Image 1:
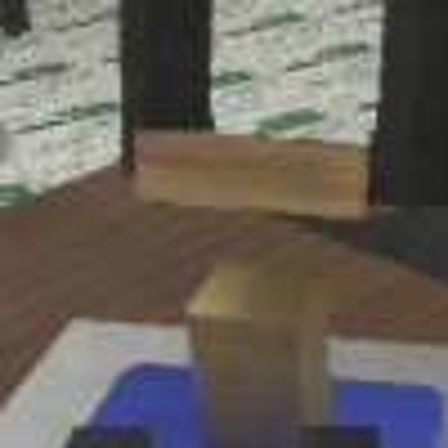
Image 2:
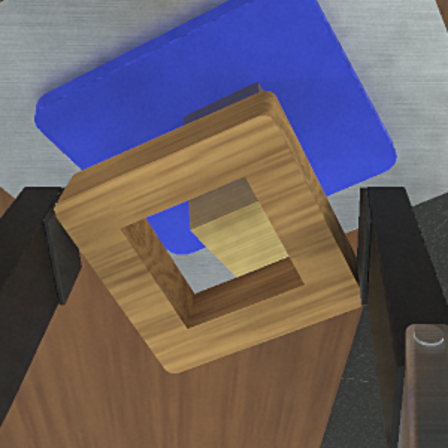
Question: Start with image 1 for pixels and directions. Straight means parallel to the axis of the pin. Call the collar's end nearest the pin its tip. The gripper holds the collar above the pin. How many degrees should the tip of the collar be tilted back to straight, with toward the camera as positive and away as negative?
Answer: -19.4°
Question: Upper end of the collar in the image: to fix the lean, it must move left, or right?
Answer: left
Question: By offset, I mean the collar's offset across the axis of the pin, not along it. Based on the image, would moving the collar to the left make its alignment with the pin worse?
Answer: No
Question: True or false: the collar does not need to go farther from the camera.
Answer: True
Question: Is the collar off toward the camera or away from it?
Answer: away
